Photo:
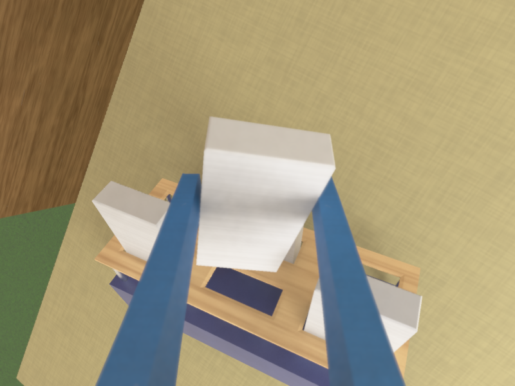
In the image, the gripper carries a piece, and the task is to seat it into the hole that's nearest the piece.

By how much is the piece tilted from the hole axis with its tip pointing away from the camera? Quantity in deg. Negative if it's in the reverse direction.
+5.3
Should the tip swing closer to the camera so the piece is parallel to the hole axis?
Yes
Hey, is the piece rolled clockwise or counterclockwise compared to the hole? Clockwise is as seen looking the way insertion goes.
Counterclockwise
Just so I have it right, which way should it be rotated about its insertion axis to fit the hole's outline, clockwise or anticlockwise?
Clockwise
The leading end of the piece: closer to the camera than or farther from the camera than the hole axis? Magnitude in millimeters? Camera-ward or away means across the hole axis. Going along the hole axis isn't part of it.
5.4 mm farther
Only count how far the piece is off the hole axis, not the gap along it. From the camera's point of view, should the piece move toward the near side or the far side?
Toward the near side.
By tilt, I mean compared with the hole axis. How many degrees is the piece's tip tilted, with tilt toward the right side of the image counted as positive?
-11.0°
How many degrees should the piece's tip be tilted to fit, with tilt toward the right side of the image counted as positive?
11.0°
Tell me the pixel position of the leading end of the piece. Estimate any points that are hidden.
(237, 255)
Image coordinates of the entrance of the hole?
(243, 287)
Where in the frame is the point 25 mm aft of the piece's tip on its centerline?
(244, 233)
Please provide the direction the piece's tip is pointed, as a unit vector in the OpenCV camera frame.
[-0.18, 0.58, 0.80]
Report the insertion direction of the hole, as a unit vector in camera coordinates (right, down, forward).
[0.03, 0.63, 0.77]
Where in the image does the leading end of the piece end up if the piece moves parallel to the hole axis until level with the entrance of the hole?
(241, 279)
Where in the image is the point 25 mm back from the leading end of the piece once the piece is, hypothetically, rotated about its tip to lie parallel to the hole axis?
(233, 230)
